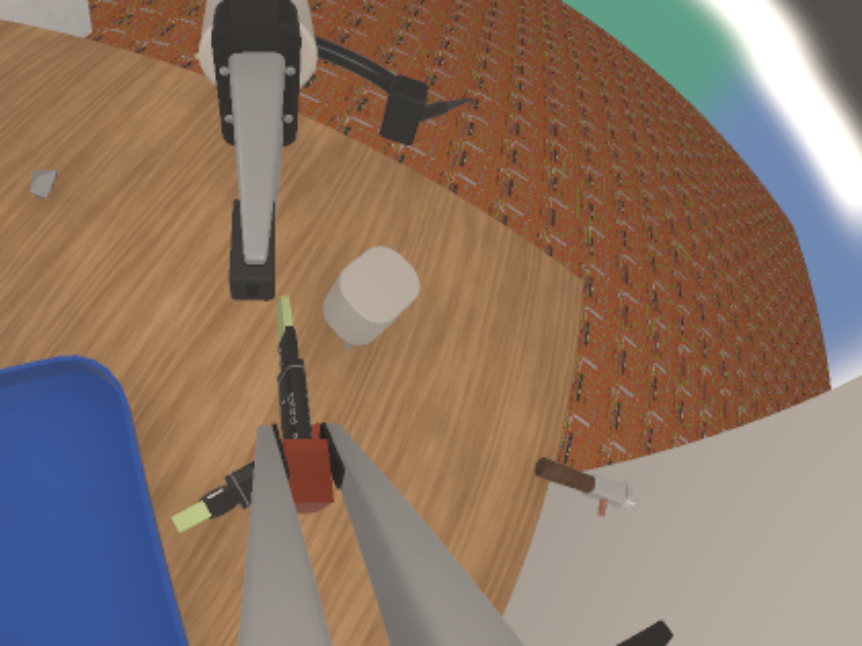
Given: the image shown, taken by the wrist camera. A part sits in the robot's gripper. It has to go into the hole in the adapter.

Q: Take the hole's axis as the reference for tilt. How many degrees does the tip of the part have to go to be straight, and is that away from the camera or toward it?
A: 10°, toward the camera

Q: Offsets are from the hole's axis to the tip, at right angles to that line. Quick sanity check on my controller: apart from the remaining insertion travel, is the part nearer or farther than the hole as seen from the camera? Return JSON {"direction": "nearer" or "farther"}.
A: {"direction": "farther"}

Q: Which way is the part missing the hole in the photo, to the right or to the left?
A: It's missing it to the right.

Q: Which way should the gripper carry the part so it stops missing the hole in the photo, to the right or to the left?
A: It should carry it to the left.

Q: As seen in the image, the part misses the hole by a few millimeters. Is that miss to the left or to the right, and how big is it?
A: To the right, 11.9 mm

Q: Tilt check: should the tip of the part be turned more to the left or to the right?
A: right

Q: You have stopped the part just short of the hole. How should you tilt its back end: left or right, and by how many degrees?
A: Left, 6°

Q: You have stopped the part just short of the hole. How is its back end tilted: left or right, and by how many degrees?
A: Right, 6°
